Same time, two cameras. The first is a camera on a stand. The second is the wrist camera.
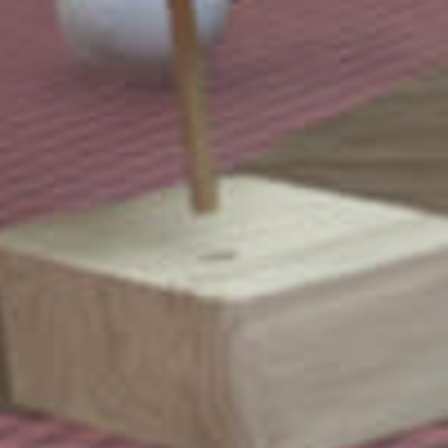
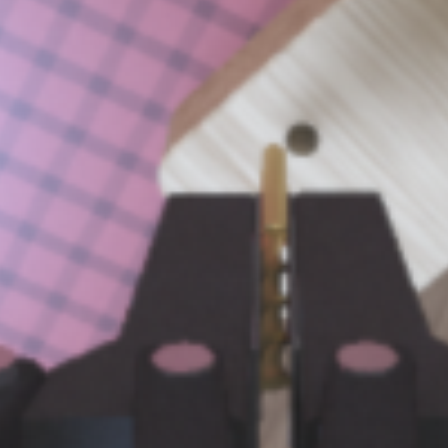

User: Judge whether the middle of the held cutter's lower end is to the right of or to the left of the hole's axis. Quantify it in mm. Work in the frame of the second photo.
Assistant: left, 3.8 mm
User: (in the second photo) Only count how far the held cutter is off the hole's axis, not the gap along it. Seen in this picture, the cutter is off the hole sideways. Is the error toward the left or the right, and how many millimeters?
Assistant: Toward the left, 3.8 mm
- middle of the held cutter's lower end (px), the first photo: (206, 212)
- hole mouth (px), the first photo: (219, 256)
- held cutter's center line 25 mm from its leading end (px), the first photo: (180, 4)
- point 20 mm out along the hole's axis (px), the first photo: (199, 92)
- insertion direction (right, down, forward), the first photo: [0.09, 0.97, 0.25]
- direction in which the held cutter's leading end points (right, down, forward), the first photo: [0.09, 0.97, 0.25]
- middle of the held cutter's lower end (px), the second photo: (274, 155)
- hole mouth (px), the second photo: (302, 140)
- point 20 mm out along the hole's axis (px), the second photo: (306, 194)
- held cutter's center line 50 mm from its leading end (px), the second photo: (274, 330)
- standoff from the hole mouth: 6.2 mm
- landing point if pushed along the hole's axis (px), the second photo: (274, 139)
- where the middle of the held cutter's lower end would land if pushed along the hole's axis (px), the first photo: (212, 264)
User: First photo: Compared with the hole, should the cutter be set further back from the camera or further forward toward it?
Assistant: Further back
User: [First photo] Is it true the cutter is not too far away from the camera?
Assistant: Yes
